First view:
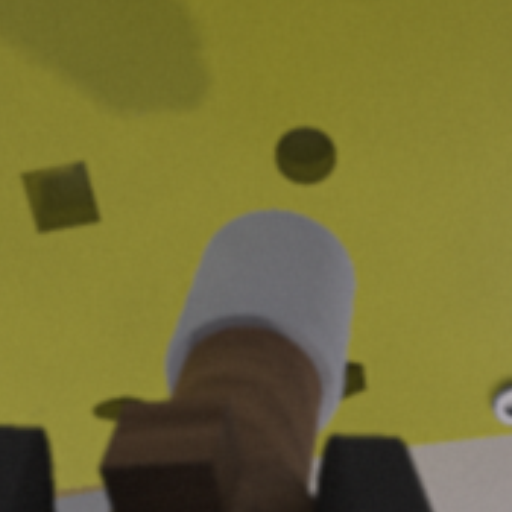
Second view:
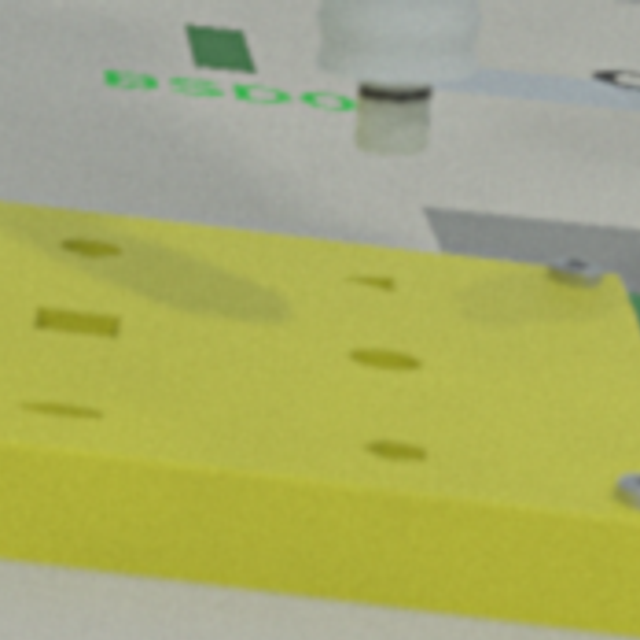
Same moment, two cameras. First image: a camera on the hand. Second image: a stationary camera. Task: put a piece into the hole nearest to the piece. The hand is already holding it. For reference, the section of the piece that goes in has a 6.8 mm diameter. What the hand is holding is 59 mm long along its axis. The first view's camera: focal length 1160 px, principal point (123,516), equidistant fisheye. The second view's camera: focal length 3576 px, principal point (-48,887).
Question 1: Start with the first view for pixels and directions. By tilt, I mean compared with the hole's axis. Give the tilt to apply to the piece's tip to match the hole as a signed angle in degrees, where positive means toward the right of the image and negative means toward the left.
-5°

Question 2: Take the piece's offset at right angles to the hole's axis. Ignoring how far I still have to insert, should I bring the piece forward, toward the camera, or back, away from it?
I should bring it forward.

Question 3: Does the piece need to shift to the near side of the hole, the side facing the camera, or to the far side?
near

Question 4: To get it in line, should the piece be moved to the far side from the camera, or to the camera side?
To the camera side, 3.0 mm.

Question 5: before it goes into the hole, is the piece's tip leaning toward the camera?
yes

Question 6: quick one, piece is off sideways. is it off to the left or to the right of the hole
to the left

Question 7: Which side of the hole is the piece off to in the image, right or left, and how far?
Left, 2.1 mm
